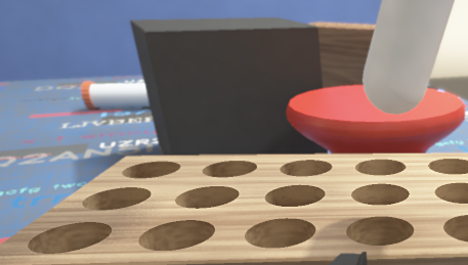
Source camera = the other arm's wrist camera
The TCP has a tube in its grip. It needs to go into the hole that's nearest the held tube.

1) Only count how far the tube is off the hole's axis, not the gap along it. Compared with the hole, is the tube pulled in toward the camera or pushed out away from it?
Pulled in
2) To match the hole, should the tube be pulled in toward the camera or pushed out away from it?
Pushed out
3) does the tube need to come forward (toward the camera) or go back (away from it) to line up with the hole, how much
back, 7.0 mm
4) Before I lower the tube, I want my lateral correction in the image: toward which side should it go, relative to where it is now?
The left.
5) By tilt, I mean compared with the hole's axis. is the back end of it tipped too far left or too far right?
right
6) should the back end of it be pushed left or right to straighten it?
left
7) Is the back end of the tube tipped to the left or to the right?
right
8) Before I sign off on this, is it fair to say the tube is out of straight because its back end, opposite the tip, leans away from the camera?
No
